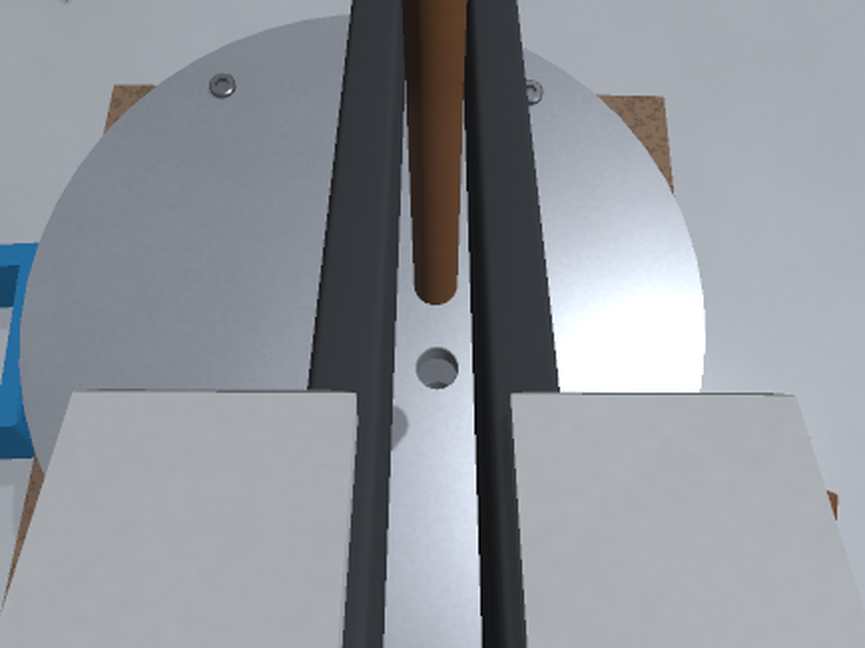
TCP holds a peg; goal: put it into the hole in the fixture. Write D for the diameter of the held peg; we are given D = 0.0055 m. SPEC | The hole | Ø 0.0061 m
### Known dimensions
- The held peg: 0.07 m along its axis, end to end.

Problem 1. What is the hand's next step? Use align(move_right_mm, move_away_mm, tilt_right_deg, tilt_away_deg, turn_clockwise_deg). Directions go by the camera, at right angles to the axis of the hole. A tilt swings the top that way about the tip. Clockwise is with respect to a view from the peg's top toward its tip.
align(0.2, 0.0, 0, 0, 0)
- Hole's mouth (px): (437, 367)
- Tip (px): (435, 284)
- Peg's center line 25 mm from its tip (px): (435, 194)
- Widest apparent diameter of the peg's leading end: 43 px
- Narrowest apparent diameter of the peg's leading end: 41 px
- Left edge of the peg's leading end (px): (414, 284)
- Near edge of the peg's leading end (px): (435, 305)
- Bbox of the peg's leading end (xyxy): [414, 264, 457, 305]
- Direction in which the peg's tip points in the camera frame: [0.01, 0.58, 0.82]
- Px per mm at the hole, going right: 6.8
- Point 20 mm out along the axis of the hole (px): (437, 317)
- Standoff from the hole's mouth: 31 mm
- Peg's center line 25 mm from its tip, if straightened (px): (436, 193)
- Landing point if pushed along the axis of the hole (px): (435, 368)
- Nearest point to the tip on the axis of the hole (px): (437, 284)
